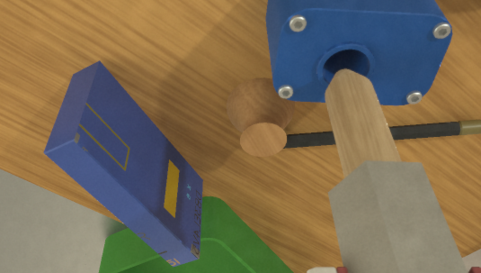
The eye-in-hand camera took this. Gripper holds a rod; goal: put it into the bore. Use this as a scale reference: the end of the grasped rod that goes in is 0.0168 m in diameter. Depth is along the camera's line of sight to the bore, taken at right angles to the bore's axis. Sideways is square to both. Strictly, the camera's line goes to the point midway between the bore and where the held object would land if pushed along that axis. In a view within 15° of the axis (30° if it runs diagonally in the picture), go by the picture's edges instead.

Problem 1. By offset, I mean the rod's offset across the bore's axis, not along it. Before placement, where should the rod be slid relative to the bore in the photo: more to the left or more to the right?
It should be slid more to the right.

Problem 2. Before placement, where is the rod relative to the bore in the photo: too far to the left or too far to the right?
It's too far to the left.
